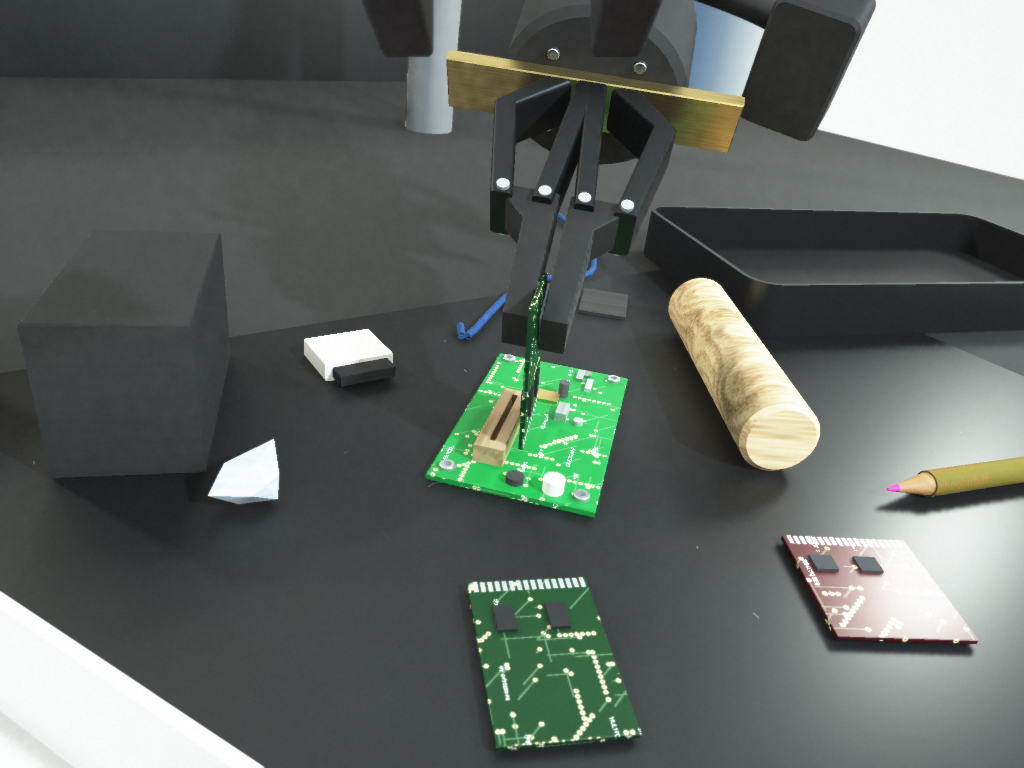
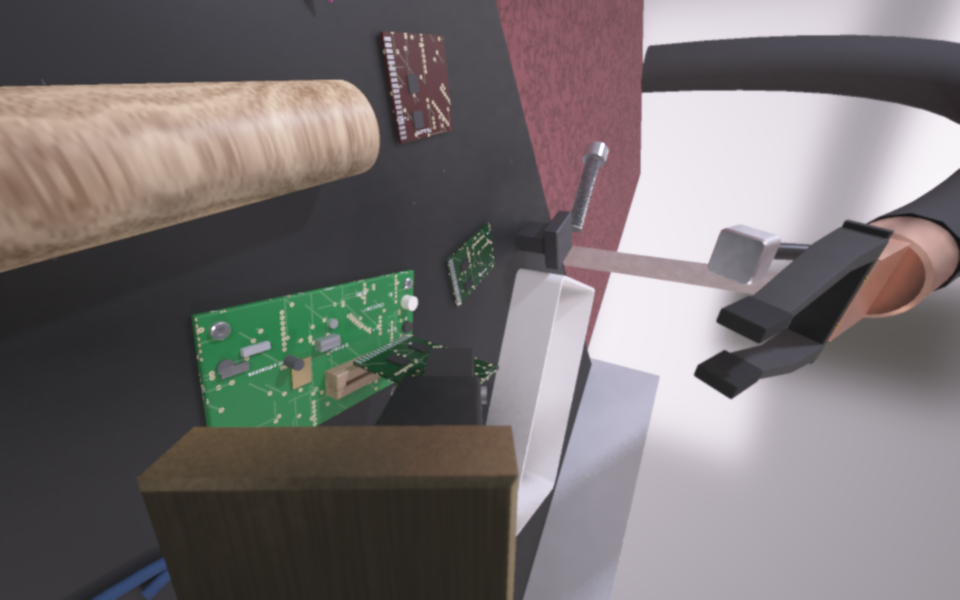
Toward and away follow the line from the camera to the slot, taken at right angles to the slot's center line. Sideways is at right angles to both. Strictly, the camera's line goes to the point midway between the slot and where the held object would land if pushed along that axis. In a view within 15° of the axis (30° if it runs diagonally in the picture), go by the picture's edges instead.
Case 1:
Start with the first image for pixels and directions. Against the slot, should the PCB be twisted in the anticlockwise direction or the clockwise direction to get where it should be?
clockwise
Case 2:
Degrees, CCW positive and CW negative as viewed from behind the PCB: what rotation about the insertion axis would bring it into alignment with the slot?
-4.0°
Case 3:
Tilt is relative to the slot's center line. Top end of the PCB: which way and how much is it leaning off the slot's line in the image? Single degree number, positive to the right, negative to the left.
-2.4°
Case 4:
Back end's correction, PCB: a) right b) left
a
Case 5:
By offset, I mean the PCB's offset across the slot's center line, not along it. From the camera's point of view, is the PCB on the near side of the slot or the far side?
The near side.
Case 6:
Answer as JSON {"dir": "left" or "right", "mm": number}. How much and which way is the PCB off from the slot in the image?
{"dir": "right", "mm": 8.7}
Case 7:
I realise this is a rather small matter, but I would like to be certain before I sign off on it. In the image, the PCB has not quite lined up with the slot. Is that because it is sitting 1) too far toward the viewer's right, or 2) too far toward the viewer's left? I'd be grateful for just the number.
1
